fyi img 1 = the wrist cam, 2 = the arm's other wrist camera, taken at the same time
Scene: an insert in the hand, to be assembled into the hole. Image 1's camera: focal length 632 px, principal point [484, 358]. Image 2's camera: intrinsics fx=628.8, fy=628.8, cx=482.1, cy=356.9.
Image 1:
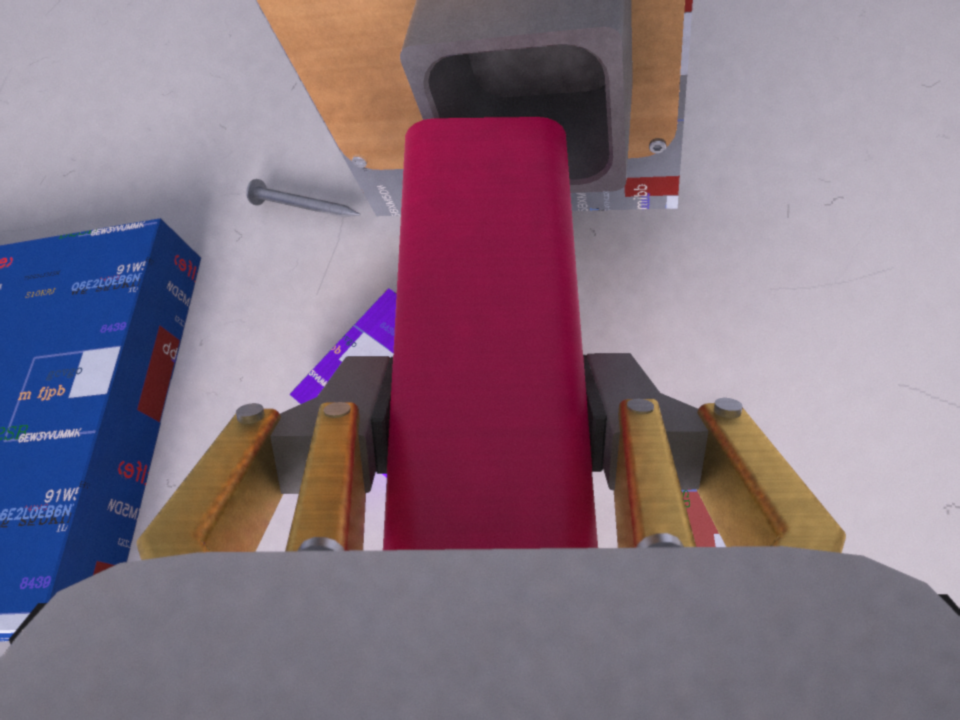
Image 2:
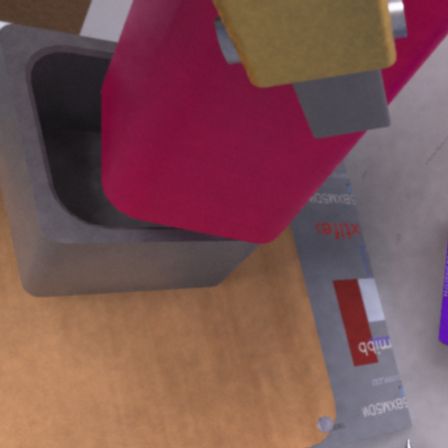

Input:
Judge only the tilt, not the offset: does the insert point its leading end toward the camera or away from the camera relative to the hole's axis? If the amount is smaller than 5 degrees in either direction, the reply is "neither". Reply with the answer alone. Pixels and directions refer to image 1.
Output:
neither
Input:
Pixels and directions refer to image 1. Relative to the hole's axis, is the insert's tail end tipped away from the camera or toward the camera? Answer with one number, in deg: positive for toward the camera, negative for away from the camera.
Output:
-1.0
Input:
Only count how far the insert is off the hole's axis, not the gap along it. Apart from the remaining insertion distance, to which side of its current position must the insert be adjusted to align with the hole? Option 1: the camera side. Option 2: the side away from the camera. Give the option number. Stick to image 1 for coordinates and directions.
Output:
1
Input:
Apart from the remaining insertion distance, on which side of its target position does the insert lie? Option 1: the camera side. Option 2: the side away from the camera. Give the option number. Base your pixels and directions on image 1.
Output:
2
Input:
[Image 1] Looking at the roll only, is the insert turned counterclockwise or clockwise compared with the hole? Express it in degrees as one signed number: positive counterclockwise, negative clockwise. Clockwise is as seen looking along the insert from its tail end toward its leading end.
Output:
-12.1
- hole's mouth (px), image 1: [522, 126]
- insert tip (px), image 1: [485, 174]
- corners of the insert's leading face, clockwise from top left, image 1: [400, 118], [569, 116], [554, 218], [418, 220]
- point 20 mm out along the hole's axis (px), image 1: [511, 190]
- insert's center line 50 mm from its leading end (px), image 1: [488, 360]
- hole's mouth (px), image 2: [148, 141]
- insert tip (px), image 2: [196, 161]
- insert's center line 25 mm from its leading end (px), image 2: [240, 85]
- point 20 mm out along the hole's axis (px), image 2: [173, 93]
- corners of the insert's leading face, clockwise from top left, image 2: [101, 64], [269, 121], [284, 249], [101, 212]
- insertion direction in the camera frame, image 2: [-0.64, 0.24, 0.73]
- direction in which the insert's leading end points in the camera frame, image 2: [-0.64, 0.38, 0.67]
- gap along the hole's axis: 9 mm
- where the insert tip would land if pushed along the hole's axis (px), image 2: [184, 179]
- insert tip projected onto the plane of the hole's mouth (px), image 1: [491, 146]
